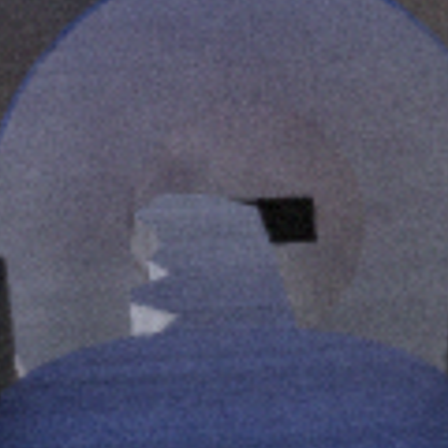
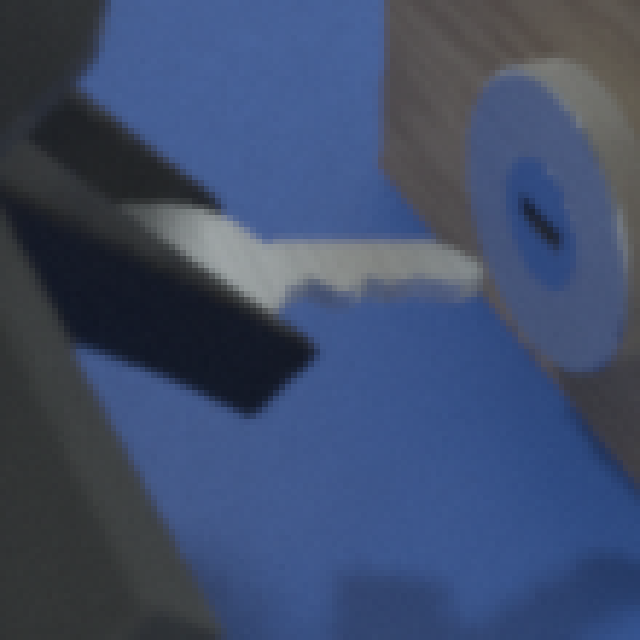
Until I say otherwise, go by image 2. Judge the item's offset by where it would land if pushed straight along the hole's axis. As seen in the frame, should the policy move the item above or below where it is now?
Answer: Above

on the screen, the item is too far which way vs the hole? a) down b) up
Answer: a

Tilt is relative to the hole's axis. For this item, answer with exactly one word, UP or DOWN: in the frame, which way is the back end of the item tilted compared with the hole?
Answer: UP

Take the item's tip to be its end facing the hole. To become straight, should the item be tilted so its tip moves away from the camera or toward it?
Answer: It should be tilted so its tip moves toward the camera.

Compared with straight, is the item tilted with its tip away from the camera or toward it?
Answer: It's tilted with its tip away from the camera.

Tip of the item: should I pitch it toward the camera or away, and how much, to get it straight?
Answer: Toward, 8°

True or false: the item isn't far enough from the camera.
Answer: True

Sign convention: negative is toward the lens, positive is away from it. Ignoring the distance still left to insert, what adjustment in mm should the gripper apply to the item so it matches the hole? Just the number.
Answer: 2.1

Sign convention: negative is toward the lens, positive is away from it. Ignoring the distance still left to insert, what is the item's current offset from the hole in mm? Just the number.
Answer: -2.1
